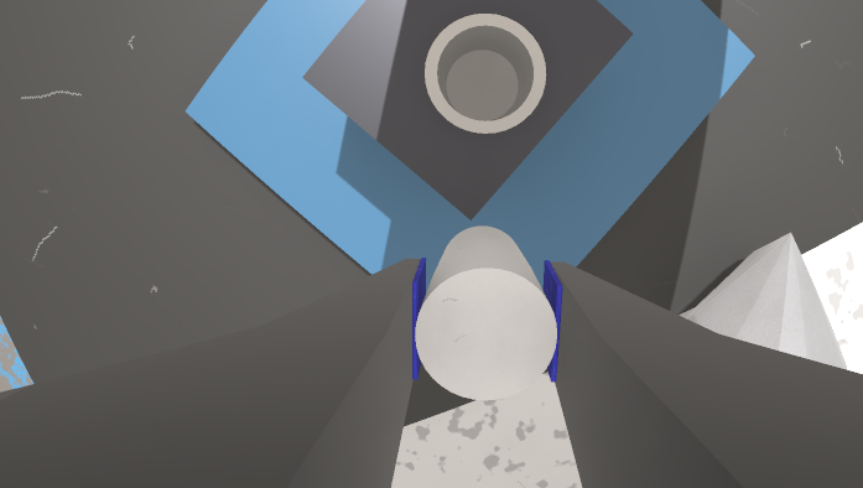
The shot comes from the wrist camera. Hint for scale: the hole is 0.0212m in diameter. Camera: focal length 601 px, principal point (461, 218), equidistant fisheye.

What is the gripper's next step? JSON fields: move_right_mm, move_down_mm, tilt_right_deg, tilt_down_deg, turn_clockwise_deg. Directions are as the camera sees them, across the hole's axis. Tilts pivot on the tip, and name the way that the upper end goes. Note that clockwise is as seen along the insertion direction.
{"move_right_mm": 0.6, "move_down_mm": -42.6, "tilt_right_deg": 0, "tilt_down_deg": 0, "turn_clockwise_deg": 0}
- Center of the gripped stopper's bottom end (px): (482, 265)
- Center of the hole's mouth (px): (485, 73)
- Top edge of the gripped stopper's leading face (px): (482, 225)
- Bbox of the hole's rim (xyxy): [437, 25, 533, 120]
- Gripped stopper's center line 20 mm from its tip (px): (483, 290)
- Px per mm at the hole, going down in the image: 4.5
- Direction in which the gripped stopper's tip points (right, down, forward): [0.02, -0.16, 0.99]
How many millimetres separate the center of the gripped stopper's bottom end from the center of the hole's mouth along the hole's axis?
Can't tell exactly from nearly end-on: about 0 to 10 mm. A look from the side would settle it.
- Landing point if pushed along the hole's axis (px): (482, 264)
